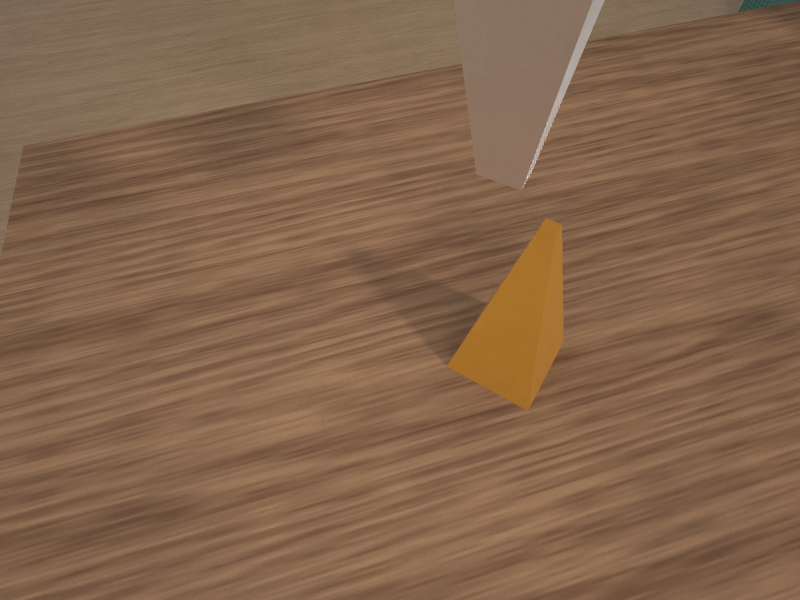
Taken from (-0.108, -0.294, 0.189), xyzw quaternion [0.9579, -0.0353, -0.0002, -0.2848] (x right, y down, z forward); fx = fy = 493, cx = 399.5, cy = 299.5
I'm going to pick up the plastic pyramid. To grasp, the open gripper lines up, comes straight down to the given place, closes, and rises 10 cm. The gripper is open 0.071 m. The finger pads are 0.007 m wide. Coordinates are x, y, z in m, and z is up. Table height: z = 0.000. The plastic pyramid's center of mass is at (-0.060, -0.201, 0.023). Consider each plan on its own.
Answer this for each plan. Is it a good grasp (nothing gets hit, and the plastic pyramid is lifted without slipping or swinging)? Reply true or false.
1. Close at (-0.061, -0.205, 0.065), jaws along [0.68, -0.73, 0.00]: true
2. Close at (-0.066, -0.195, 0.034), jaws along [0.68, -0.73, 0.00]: true
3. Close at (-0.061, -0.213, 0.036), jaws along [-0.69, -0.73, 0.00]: true
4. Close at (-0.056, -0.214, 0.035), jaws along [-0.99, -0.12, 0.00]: false
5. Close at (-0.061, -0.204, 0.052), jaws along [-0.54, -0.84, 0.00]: true
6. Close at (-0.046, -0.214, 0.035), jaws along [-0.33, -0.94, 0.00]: false
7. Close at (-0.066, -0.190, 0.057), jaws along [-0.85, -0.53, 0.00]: false
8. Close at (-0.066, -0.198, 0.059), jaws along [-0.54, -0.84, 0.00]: true
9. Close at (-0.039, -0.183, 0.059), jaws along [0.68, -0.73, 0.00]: false
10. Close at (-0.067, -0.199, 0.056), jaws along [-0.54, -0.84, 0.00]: true
